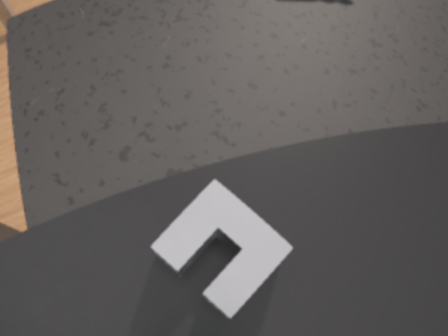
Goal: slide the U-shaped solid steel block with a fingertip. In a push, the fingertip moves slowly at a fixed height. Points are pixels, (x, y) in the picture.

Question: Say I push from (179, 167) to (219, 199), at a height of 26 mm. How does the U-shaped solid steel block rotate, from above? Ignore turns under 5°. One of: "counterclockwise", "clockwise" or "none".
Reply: clockwise
